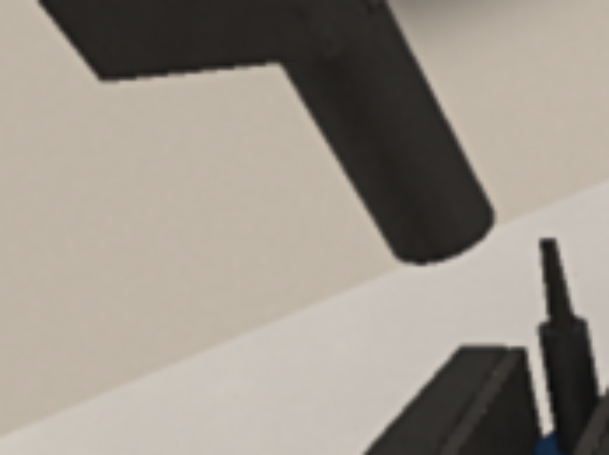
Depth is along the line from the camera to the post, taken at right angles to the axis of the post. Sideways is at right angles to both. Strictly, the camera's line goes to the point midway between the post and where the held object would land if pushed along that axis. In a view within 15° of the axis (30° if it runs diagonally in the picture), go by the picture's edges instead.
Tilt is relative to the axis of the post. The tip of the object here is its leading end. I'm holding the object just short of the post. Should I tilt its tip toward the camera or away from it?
Toward the camera.
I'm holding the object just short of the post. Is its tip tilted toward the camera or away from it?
Away from the camera.
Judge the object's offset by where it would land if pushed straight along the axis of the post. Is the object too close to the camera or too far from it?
Too close
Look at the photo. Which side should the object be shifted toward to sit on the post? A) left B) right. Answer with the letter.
B
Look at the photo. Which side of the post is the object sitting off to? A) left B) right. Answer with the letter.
A
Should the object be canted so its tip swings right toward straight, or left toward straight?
Left
